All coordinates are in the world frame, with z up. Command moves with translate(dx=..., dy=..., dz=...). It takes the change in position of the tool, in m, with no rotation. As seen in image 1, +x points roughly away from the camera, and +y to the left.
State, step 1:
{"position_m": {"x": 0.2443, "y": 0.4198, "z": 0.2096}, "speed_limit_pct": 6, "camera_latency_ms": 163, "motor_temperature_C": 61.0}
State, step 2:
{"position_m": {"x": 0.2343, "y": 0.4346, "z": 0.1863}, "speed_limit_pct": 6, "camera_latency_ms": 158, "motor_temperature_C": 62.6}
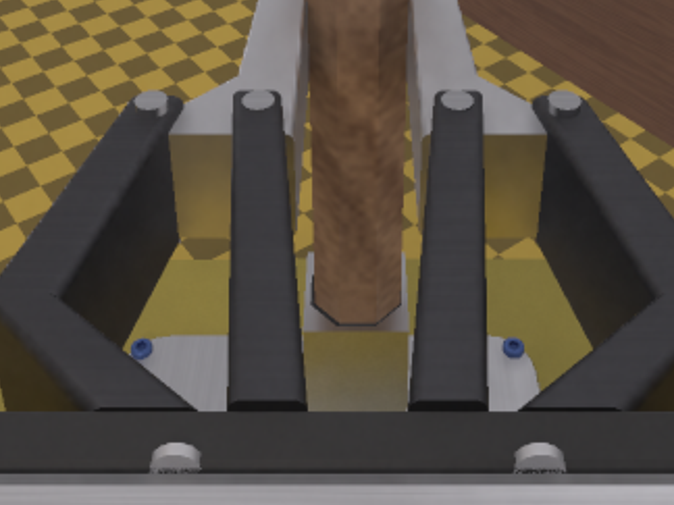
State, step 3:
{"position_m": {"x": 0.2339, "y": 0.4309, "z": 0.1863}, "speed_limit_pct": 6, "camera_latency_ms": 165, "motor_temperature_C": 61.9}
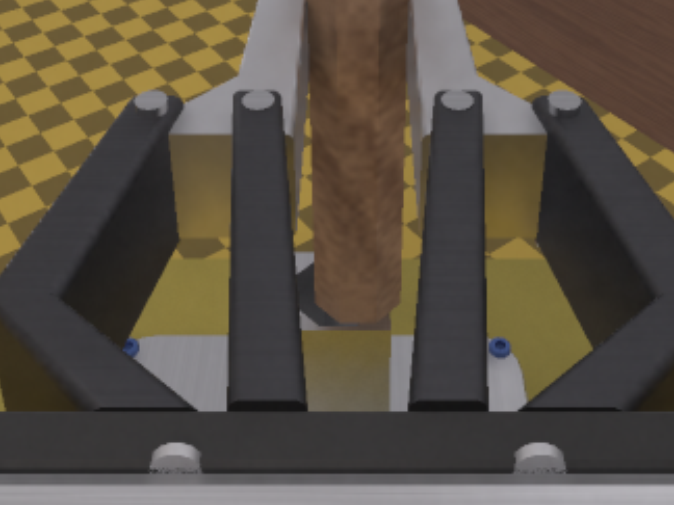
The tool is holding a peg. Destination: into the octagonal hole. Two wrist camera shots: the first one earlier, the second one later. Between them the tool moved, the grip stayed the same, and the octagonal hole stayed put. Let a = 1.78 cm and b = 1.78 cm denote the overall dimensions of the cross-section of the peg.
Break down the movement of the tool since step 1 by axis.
{"x": -0.0104, "y": 0.0111, "z": -0.0233}
